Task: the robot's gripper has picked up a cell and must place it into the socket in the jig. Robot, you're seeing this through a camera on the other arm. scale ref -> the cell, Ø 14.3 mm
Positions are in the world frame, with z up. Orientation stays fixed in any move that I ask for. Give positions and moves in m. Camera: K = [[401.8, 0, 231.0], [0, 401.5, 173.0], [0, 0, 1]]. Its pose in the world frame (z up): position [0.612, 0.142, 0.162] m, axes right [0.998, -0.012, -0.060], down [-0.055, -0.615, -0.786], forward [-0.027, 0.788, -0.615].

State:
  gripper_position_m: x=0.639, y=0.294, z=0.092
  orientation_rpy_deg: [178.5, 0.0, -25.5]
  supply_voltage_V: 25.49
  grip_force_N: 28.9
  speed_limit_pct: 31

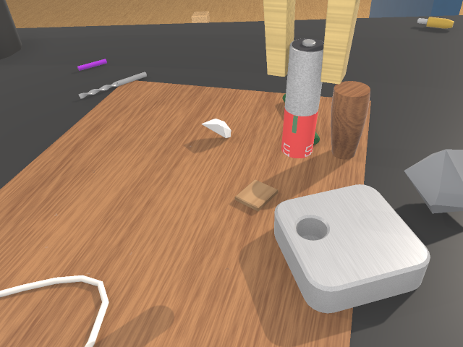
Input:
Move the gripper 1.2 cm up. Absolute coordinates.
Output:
x=0.639, y=0.294, z=0.104
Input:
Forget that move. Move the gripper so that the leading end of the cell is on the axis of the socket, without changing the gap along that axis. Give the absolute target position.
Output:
x=0.646, y=0.280, z=0.092
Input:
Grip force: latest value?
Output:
28.9 N
